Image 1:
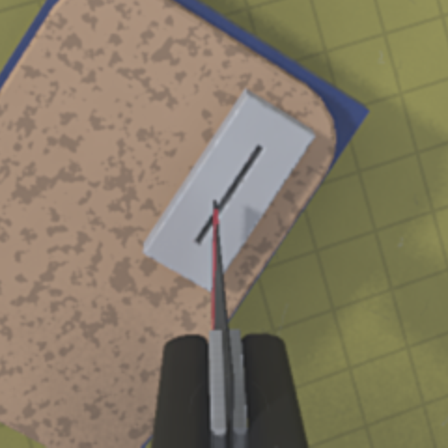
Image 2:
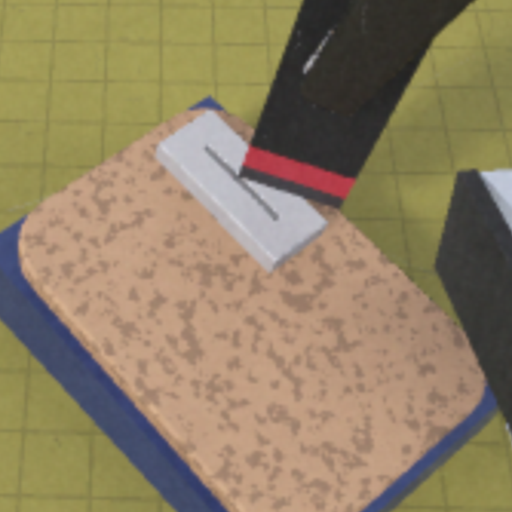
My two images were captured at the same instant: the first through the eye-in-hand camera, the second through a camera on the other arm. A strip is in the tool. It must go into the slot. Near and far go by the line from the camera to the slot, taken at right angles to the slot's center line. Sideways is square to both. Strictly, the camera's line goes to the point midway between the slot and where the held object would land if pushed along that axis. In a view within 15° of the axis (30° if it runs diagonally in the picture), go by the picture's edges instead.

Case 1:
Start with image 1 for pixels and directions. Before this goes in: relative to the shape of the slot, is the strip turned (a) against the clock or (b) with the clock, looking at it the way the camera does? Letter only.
a
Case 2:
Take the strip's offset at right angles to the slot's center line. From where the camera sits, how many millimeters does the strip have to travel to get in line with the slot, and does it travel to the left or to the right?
3.7 mm, to the right
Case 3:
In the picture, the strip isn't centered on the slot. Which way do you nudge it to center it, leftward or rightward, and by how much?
Rightward, 3.7 mm
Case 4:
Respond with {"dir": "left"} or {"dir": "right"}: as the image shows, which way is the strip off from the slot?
{"dir": "left"}
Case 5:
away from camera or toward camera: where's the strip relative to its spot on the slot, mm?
away from camera, 8.7 mm
